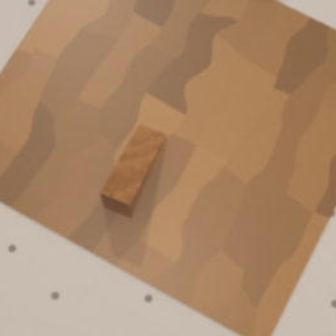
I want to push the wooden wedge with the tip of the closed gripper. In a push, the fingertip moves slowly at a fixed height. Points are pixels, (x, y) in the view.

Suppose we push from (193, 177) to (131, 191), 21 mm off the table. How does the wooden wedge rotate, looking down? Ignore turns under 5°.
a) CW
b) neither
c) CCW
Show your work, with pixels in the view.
In the view, it goes mostly left.
The center of mass is at (129, 177).
The push's line passes below the center of mass.
Pushing left, below the center of mass, turns it clockwise.
Answer: a
